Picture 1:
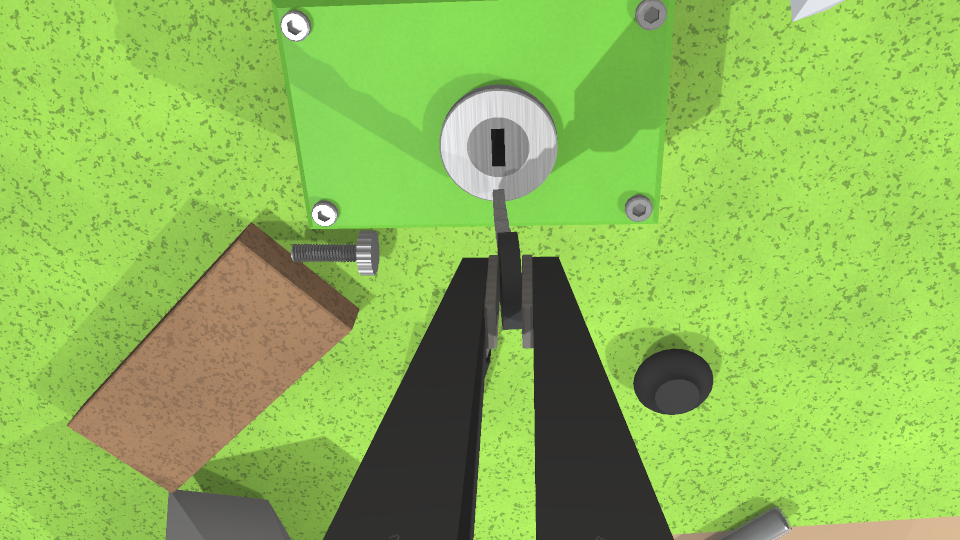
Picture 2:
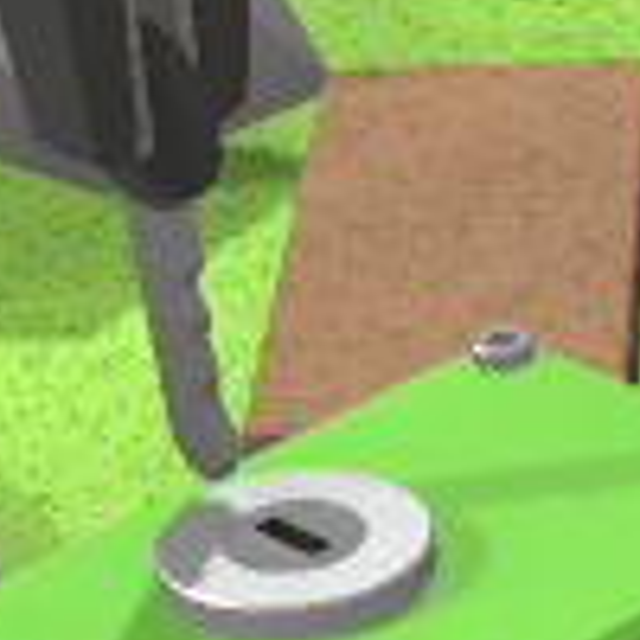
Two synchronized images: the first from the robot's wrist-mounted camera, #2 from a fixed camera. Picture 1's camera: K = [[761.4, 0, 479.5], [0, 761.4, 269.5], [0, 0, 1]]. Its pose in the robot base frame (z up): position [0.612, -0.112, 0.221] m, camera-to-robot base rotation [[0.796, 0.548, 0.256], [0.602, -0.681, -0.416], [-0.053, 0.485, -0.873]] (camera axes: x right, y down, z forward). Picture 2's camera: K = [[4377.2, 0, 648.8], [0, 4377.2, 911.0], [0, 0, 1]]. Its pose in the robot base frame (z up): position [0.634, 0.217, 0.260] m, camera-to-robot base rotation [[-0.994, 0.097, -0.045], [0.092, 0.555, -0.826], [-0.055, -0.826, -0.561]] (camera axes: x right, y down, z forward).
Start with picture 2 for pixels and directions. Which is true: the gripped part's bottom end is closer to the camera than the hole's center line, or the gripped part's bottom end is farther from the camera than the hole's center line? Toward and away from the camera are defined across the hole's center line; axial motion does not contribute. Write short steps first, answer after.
Picture 2: tip at (215, 474), hole at (293, 536)
Picture 1: tip at (498, 198), hole at (498, 147)
Let g be the gap along the axis, d the offset away from picture 2's camera, and s the offset to the right in picture 2
s ≈ -7.0 mm
In picture 2 it looks 7.0 mm out along the axis: 0.88 g + 0.48 d = 7.0
In picture 1 it looks 12.0 mm out along the axis: 0.34 g + 0.81 d - 0.47 s = 12.0
Solving: g = 2.7 mm, d = 9.6 mm
Final answer: Farther

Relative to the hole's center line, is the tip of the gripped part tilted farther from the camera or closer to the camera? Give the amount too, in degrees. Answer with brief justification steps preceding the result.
If it were straight, the gripped part would be seen about 62° from end-on
It's seen about 59° from end-on
Its back end leans 62 - 59 = 3° closer to the camera, so its tip points farther from the camera
Final answer: Farther, 3°
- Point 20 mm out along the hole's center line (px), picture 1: (495, 180)
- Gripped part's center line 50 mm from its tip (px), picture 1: (513, 305)
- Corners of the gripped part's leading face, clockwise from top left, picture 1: (492, 193), (503, 193), (503, 203), (493, 204)
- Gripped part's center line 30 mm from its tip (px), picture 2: (162, 211)
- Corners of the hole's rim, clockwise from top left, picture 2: (250, 527), (274, 515), (336, 544), (312, 557)
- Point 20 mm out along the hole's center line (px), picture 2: (272, 354)
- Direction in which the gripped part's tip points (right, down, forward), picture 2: [0.11, 0.78, 0.62]
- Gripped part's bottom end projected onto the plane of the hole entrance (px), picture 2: (218, 498)
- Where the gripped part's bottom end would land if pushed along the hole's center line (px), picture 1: (498, 194)
